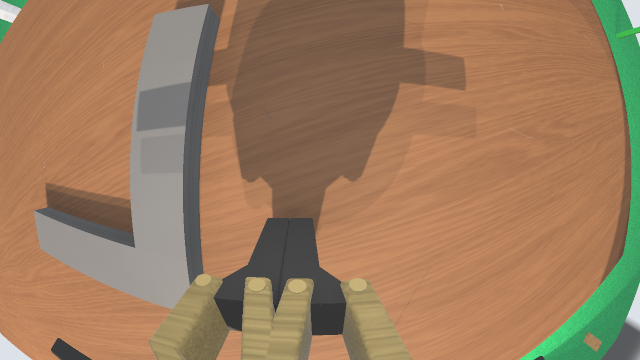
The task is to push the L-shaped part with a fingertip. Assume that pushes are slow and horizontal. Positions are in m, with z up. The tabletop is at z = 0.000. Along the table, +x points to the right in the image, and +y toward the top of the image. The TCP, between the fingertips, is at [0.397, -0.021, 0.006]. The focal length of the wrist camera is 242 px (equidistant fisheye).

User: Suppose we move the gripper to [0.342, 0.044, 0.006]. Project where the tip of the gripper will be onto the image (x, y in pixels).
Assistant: [168, 83]

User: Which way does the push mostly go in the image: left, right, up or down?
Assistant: up

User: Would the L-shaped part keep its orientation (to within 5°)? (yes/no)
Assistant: no

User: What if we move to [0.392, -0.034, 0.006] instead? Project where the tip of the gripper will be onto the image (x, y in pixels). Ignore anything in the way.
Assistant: [281, 266]

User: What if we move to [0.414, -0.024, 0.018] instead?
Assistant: [336, 255]

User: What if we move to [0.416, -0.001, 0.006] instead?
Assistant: [339, 184]

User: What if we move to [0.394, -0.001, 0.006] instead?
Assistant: [281, 187]

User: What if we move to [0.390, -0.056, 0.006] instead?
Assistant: [280, 308]
